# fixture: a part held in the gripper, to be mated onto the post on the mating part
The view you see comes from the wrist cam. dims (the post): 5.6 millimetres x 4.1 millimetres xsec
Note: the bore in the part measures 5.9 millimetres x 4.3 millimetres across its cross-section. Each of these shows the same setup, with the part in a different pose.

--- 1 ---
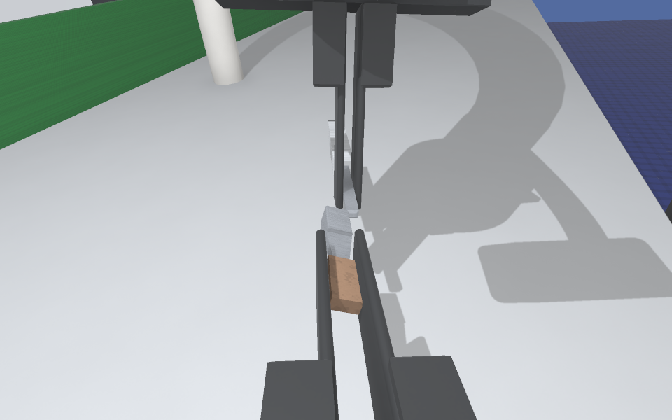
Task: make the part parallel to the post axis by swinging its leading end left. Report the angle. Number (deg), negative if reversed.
-0.5
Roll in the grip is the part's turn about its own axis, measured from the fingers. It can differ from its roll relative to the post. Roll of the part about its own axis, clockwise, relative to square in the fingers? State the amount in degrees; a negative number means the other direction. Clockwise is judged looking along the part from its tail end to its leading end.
+14.8
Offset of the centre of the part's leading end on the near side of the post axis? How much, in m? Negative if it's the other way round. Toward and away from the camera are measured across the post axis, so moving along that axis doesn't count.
+0.0021
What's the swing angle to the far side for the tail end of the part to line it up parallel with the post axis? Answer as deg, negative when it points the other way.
+0.5
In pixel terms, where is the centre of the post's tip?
[352, 215]
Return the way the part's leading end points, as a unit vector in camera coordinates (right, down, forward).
[-0.06, -0.48, 0.88]

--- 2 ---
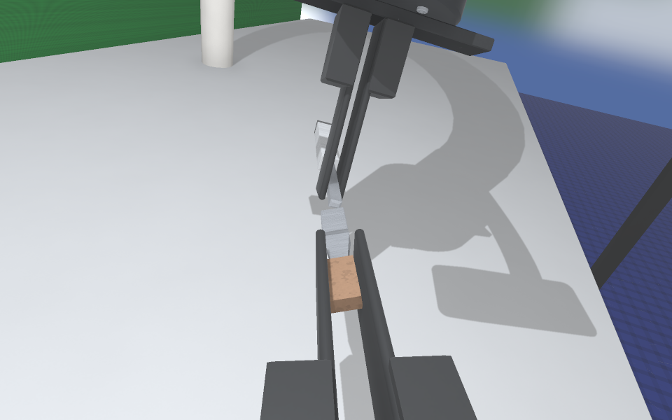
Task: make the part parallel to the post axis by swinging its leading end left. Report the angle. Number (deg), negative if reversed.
0.0
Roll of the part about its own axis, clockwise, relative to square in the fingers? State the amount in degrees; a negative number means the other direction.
-9.5
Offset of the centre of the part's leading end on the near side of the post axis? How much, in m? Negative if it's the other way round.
+0.0014
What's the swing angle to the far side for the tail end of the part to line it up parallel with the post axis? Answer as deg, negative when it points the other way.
+0.2
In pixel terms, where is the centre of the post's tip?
[335, 205]
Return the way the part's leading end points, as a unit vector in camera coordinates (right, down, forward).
[-0.08, -0.46, 0.89]

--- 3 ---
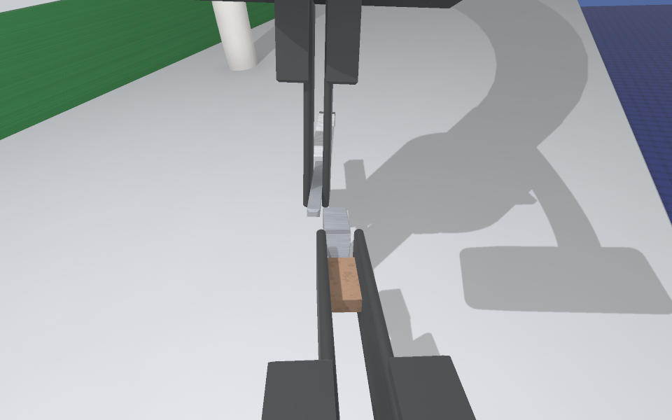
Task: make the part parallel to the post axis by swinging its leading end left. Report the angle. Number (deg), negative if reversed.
-4.8
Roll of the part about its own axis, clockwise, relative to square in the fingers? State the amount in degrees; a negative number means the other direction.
0.0
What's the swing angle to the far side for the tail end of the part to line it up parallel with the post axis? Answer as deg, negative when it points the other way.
+3.2
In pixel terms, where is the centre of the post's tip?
[313, 214]
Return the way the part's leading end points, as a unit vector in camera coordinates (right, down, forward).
[-0.06, -0.48, 0.88]

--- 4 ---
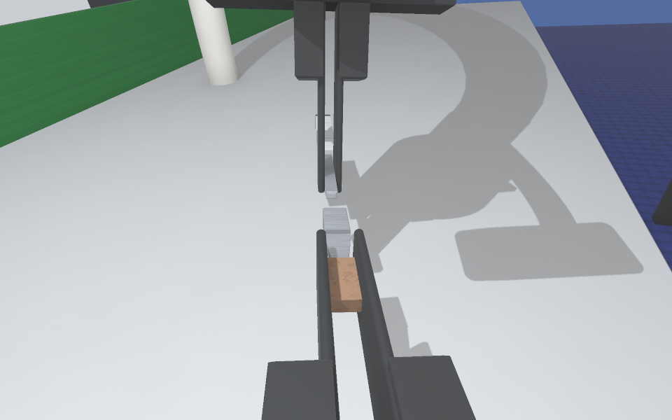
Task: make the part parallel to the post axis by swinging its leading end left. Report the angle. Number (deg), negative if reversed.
0.0
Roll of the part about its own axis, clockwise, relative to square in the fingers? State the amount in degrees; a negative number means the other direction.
0.0
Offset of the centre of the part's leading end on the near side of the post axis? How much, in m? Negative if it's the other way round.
0.0000
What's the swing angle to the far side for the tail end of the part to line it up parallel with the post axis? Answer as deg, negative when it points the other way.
0.0
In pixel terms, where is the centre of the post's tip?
[331, 195]
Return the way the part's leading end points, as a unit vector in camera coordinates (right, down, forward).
[-0.06, -0.48, 0.88]
